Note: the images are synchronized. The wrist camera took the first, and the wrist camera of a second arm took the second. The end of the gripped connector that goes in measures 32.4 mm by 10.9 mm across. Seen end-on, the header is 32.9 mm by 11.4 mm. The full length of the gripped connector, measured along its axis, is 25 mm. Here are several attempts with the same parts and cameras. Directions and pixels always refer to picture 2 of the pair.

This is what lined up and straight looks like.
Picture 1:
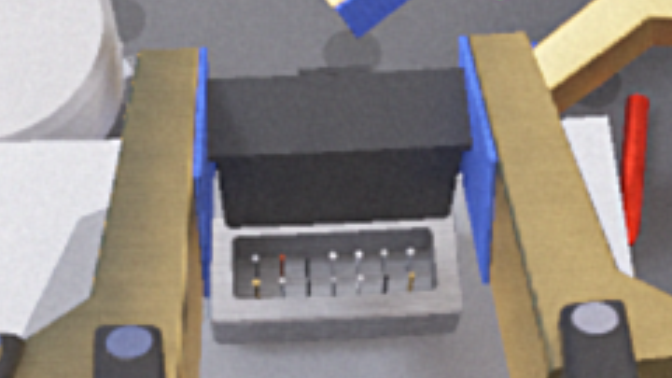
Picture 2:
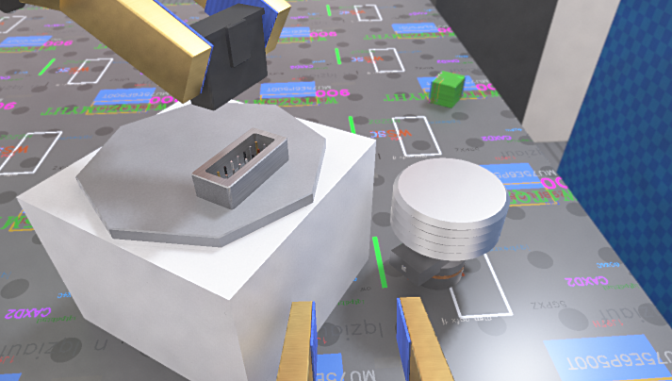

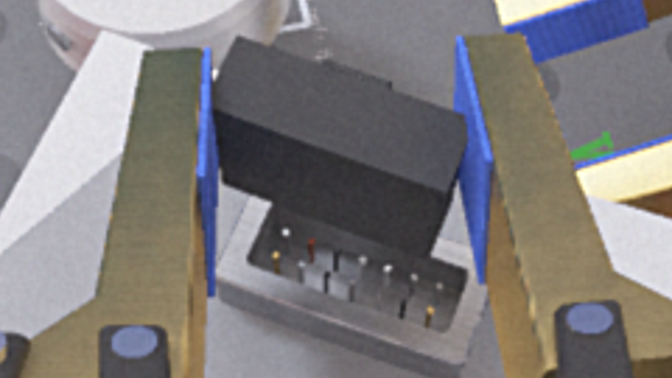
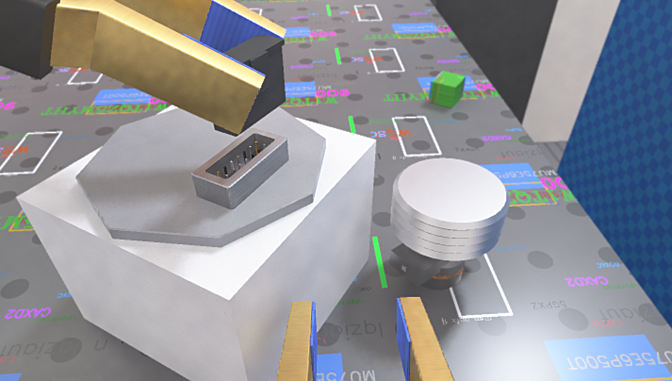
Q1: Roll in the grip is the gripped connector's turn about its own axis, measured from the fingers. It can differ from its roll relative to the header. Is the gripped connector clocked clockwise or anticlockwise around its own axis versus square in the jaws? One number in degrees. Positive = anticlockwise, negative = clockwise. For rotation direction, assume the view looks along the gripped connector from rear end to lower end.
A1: -25
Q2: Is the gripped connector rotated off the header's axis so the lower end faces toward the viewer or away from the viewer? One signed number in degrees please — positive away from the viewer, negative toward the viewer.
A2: 0
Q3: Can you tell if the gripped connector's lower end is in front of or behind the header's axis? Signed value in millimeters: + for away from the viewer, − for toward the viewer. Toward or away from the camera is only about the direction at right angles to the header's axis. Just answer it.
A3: 1.4

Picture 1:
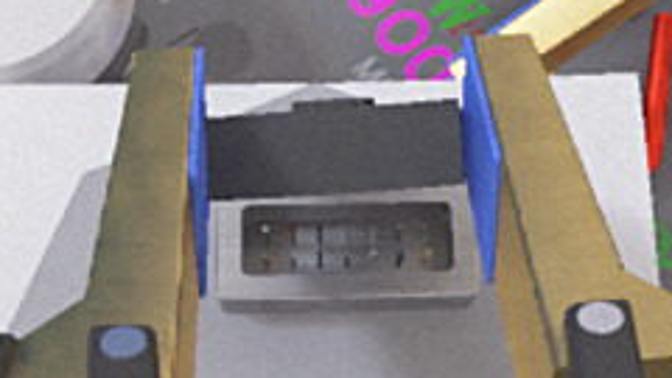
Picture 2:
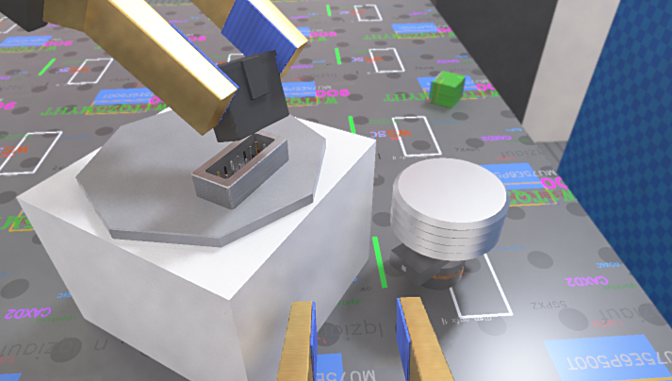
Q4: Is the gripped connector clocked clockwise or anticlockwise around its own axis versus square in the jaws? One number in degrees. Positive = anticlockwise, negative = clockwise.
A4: 2
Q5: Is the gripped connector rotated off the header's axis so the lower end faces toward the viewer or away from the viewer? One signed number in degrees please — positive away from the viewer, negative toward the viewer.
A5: -19
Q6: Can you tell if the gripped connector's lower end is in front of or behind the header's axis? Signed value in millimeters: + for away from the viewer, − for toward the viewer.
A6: -7.1

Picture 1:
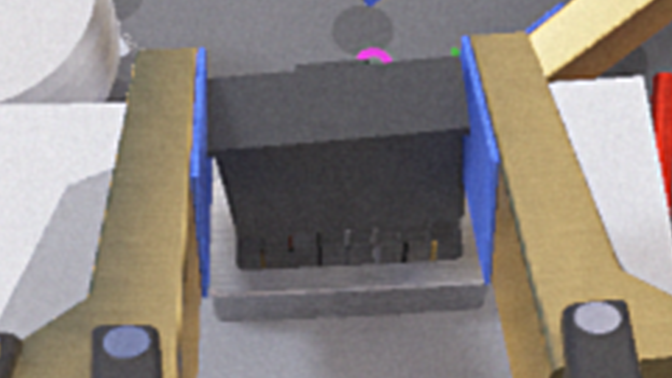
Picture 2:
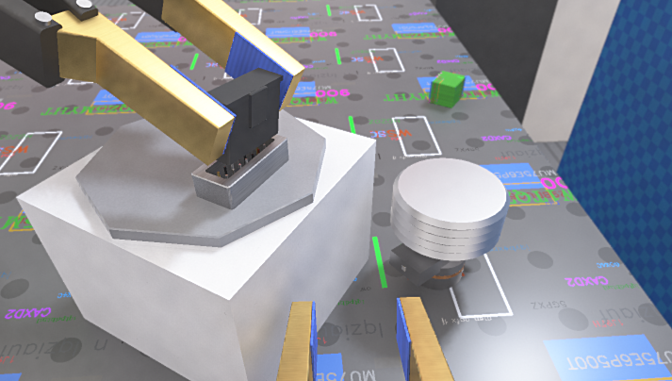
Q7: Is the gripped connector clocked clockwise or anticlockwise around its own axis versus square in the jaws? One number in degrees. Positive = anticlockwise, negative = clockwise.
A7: 0
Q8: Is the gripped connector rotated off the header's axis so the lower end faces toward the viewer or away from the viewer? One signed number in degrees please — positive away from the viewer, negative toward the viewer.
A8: -1
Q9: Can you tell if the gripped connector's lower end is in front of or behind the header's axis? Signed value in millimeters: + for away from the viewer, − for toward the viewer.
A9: -1.8

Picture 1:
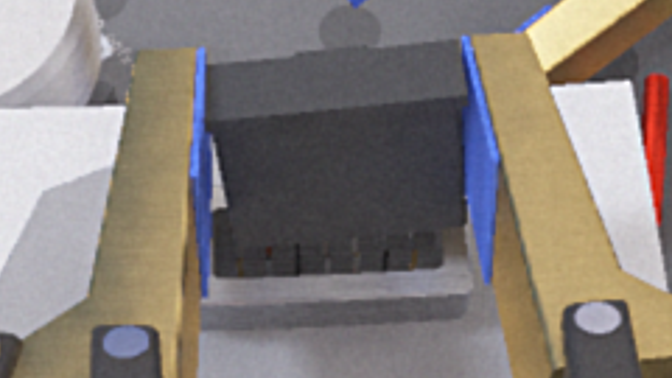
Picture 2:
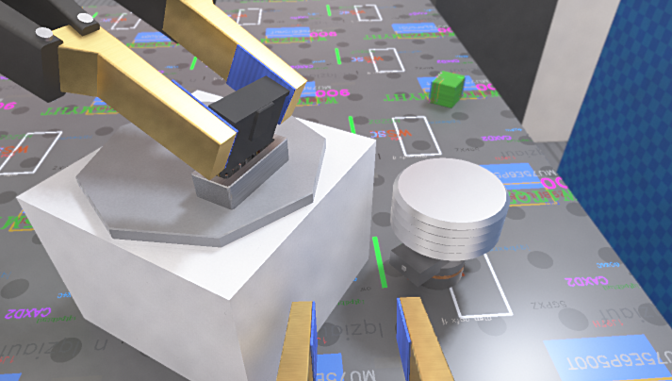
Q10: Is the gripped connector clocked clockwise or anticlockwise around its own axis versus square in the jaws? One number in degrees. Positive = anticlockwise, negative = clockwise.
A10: -1
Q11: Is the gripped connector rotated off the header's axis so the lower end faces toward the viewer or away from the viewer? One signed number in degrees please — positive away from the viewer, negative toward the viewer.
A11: 10
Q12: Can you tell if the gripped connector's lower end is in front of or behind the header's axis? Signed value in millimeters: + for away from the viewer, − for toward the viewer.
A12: -3.7

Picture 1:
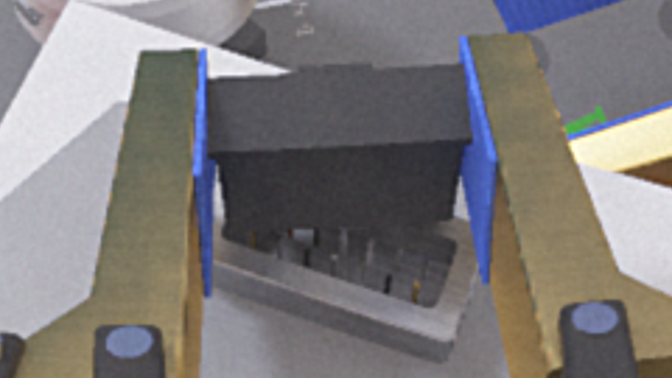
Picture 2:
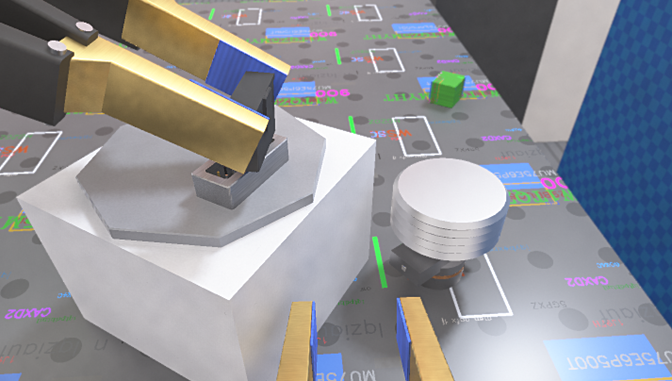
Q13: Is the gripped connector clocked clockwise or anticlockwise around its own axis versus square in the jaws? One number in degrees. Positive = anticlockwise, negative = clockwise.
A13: 0
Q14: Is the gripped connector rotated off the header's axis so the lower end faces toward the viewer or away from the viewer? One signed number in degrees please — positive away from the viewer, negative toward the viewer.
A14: 0
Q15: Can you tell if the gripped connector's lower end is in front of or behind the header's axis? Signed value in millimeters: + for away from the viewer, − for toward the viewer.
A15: -2.0
